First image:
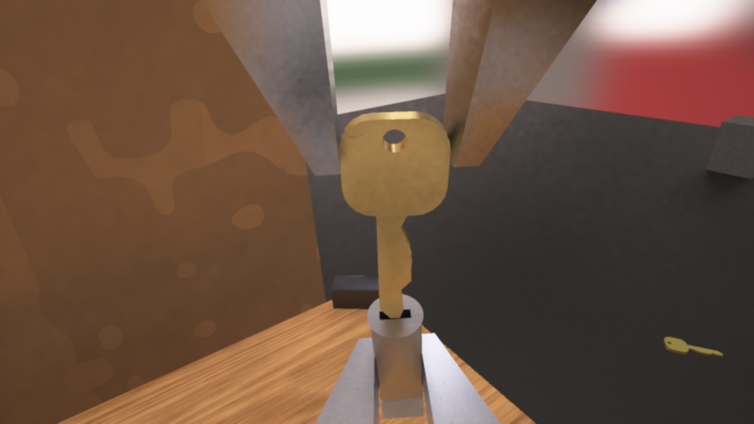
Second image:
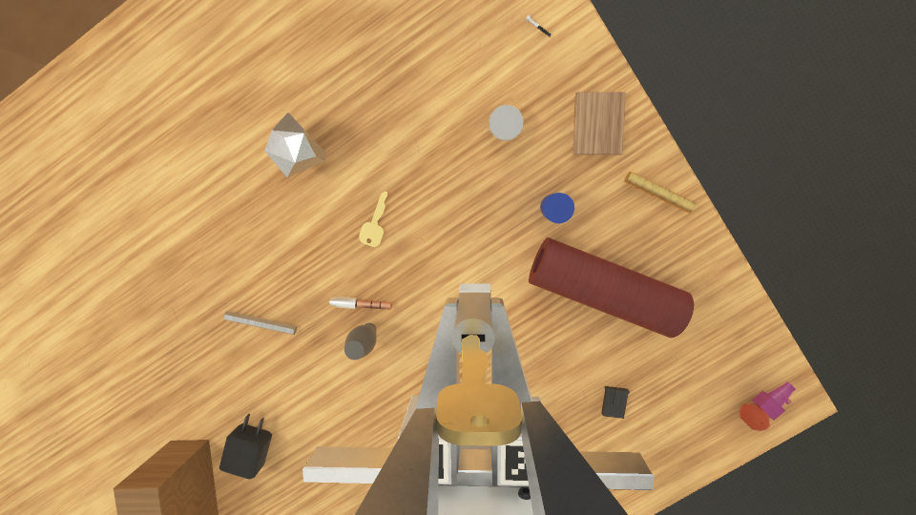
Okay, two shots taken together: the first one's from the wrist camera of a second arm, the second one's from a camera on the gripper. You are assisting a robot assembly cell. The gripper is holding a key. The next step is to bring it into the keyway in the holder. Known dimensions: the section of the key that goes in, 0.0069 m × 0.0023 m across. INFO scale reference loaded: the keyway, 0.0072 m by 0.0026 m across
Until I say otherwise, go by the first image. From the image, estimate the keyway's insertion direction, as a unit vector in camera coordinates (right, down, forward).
[0.08, 0.82, 0.57]

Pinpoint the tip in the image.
(395, 314)

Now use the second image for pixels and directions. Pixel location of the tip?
(473, 338)

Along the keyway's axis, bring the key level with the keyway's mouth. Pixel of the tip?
(473, 338)

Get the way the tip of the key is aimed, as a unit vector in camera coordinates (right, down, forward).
[0.00, -0.27, 0.96]

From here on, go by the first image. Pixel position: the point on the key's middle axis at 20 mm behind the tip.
(394, 245)

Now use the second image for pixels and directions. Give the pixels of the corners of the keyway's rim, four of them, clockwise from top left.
(461, 334), (485, 334), (485, 342), (461, 341)

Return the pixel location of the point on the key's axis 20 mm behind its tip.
(475, 372)

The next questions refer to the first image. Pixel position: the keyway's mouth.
(395, 314)

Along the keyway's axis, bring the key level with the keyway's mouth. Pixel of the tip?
(395, 314)

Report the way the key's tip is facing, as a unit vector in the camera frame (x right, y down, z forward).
[0.03, 0.83, 0.56]

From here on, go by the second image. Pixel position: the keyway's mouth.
(473, 338)

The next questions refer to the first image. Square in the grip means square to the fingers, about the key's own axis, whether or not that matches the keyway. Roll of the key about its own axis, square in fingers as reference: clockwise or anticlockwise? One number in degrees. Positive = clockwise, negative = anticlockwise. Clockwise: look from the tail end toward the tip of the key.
+4.4

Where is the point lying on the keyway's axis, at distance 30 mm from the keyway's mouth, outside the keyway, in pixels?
(386, 205)

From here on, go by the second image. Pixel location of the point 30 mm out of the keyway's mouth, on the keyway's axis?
(470, 394)
